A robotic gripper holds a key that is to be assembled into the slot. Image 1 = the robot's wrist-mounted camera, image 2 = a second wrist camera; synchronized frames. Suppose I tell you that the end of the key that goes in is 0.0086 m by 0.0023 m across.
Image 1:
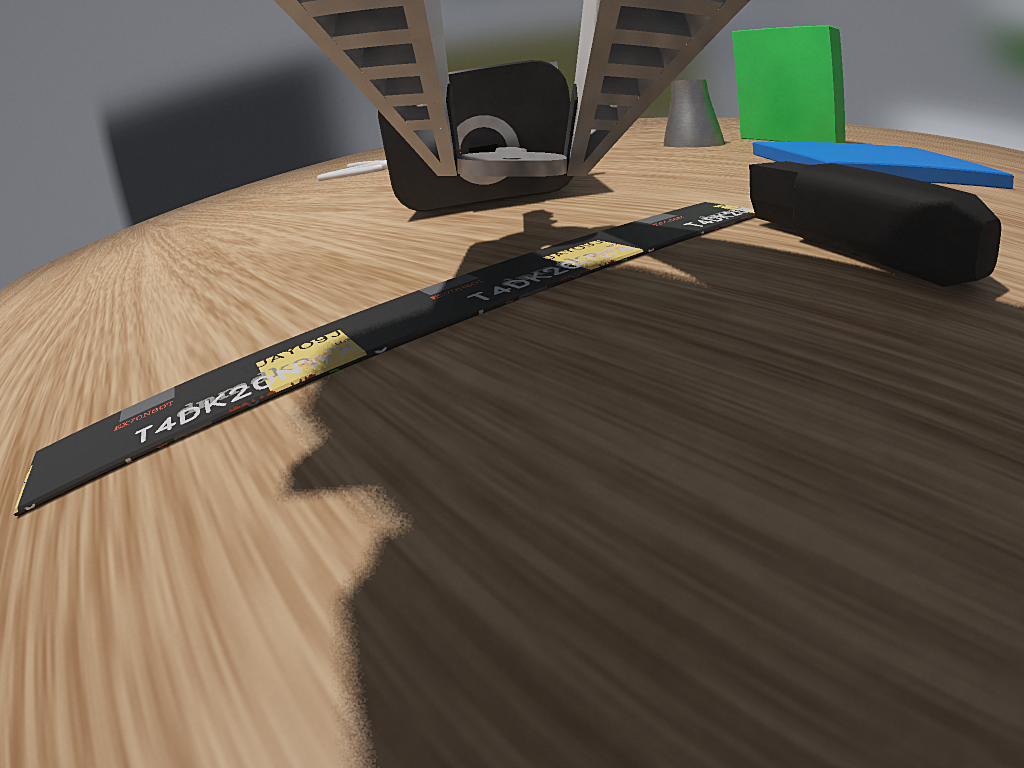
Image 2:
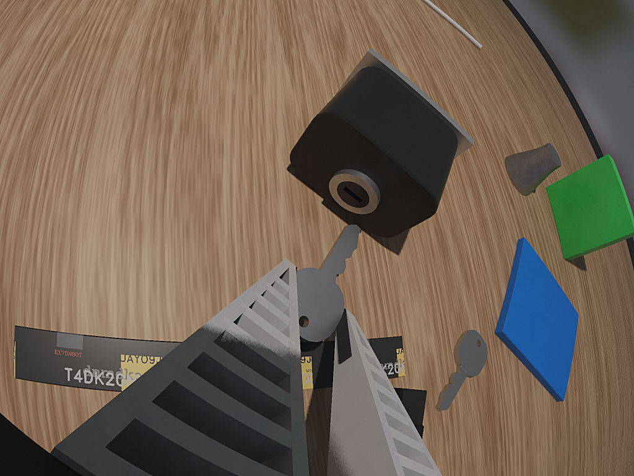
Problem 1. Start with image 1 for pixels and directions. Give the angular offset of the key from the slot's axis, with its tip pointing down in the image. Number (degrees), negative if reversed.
0
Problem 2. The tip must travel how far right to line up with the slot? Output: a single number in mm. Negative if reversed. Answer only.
-9
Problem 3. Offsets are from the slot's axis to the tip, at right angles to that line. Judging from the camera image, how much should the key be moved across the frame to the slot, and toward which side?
9 mm toward the left
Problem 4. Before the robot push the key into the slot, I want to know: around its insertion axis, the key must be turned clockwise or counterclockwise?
Counterclockwise
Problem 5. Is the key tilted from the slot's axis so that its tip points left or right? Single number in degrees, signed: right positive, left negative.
1
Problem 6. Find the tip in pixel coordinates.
[512, 151]
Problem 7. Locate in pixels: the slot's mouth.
[483, 150]
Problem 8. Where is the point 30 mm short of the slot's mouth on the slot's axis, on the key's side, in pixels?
[479, 158]
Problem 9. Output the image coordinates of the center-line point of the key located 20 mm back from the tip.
[512, 156]
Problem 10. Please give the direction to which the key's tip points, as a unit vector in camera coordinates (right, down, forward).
[0.00, -0.48, 0.88]
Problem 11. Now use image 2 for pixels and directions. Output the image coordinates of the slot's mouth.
[352, 194]
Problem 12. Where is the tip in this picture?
[356, 227]
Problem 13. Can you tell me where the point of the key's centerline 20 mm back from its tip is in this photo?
[334, 266]
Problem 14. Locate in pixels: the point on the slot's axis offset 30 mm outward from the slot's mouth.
[319, 249]
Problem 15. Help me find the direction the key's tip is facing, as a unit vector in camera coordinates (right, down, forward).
[0.47, -0.72, 0.50]
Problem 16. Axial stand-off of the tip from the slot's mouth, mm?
11 mm
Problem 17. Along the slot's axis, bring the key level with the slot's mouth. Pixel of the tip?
[367, 208]
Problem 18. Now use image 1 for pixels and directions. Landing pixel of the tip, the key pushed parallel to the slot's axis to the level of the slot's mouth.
[511, 148]
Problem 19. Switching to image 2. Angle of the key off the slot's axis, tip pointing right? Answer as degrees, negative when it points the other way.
1
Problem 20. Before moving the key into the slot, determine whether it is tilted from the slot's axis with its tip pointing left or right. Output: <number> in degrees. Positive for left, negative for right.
-1
